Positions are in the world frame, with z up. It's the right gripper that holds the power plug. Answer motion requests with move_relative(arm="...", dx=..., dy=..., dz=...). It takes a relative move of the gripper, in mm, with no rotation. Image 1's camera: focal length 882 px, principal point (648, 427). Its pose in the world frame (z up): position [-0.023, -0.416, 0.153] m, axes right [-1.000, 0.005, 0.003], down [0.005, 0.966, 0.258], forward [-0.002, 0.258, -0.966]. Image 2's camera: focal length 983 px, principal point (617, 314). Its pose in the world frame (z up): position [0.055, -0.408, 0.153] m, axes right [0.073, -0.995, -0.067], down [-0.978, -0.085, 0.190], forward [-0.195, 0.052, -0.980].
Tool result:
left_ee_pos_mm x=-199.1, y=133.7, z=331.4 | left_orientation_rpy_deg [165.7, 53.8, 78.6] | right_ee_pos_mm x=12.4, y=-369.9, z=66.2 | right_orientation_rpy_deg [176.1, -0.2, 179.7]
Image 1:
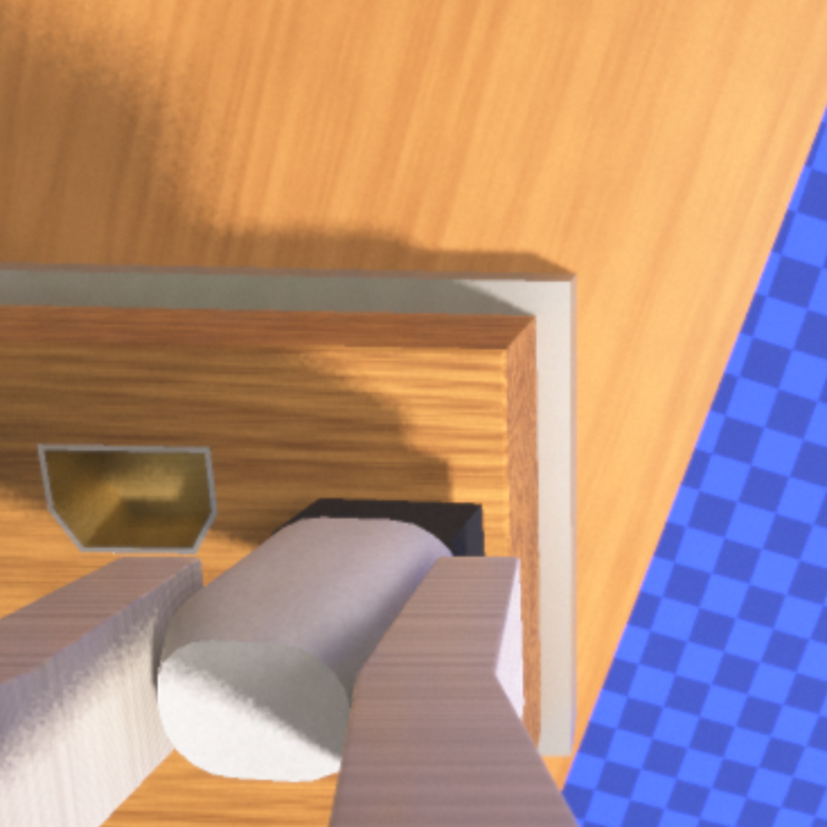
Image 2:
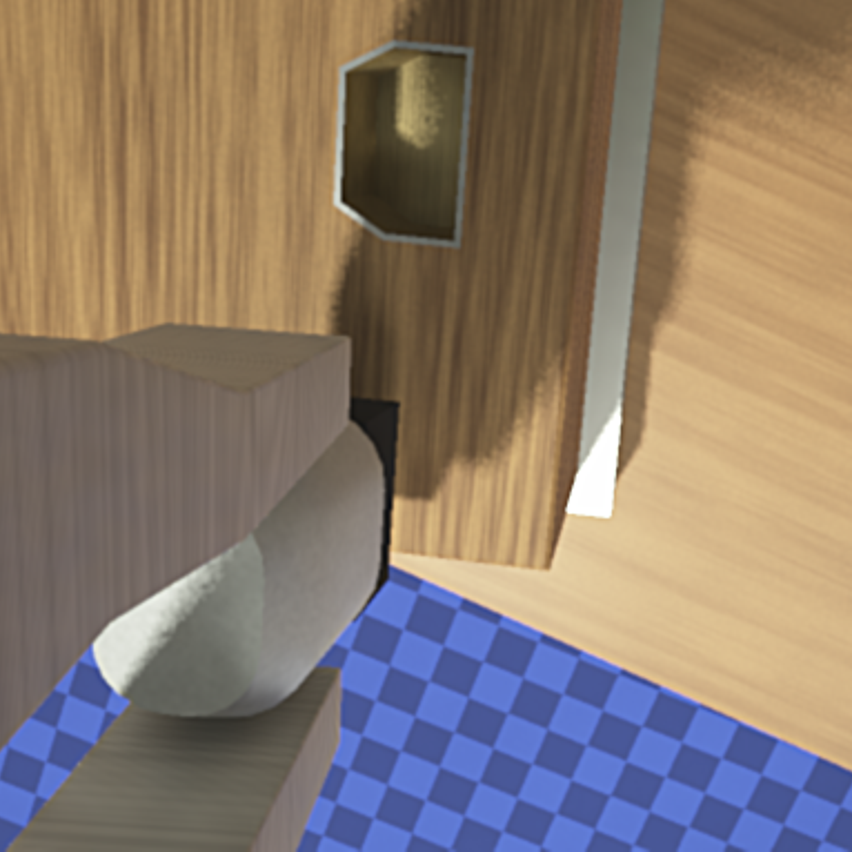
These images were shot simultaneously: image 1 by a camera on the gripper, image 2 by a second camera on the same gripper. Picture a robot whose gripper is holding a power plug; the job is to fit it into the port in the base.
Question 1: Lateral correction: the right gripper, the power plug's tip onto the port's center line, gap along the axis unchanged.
move_relative(arm="right", dx=40.8, dy=-4.0, dz=0.0)
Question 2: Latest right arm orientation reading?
[176.1, -0.2, 179.7]
